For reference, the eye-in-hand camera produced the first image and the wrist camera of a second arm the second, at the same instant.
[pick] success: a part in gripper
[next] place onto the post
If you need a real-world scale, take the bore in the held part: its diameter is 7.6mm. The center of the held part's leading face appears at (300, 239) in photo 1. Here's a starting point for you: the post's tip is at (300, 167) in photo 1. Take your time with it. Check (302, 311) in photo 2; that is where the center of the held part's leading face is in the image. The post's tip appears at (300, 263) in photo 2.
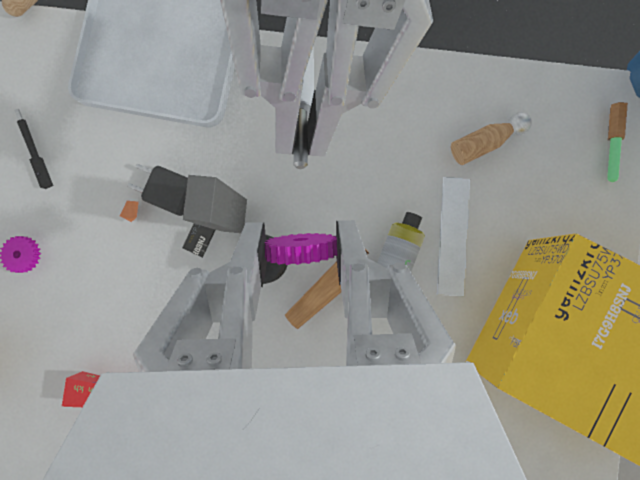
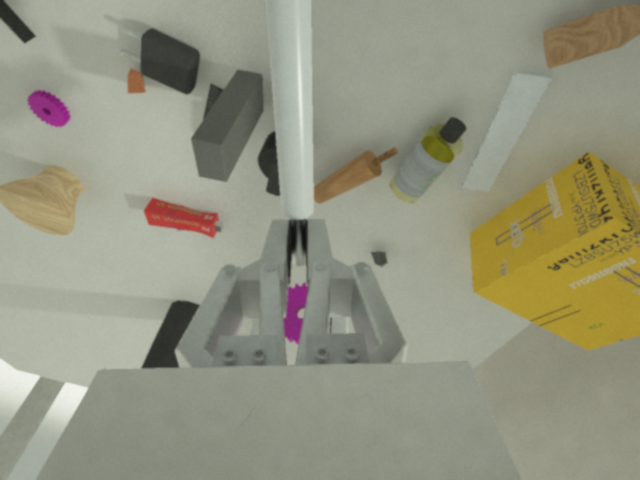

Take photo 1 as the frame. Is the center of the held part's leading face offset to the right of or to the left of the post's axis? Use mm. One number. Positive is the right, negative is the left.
0

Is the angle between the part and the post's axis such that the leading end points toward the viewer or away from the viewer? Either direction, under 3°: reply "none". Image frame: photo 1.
Toward

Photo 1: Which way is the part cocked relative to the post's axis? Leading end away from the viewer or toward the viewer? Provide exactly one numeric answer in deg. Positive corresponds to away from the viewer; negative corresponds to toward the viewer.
-26

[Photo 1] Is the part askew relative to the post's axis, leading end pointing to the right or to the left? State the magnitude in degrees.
Left, 4°

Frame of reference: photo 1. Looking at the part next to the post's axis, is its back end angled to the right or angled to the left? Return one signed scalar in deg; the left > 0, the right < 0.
-4

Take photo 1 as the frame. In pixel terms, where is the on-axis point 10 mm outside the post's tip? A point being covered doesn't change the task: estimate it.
(300, 186)

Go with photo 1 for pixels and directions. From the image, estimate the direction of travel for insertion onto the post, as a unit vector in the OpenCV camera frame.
[-0.02, -0.97, 0.26]

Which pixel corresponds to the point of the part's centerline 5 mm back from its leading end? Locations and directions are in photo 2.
(303, 313)

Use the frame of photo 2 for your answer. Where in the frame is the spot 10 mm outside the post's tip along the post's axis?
(300, 277)

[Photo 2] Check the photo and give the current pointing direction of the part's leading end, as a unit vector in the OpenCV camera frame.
[-0.11, -0.43, -0.90]

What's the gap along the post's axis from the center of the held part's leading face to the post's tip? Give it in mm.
37 mm

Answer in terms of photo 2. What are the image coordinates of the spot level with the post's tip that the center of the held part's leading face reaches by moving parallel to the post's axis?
(300, 263)

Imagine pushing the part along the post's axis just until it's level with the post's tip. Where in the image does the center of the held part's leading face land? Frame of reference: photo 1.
(300, 167)
